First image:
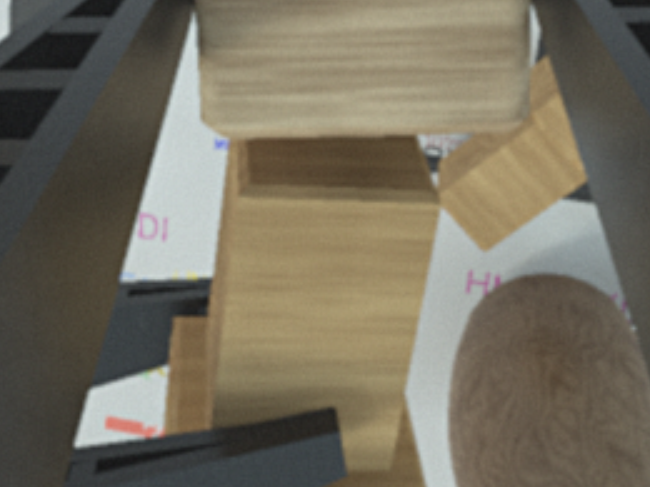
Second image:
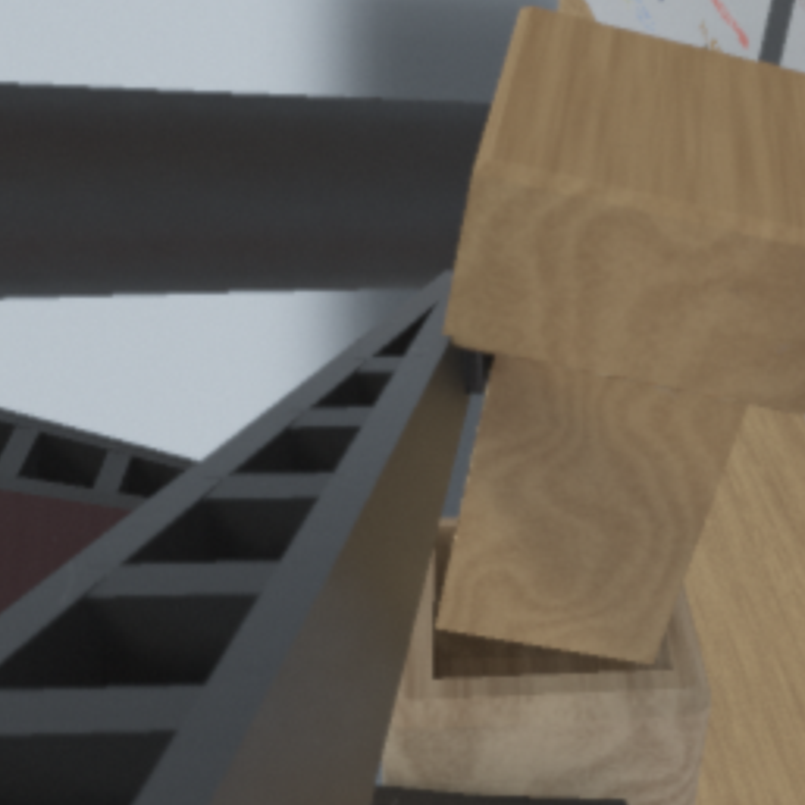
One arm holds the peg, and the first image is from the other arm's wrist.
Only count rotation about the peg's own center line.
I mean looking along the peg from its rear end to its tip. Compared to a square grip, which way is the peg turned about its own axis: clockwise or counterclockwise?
clockwise
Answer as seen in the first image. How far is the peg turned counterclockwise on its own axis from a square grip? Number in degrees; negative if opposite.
1.8
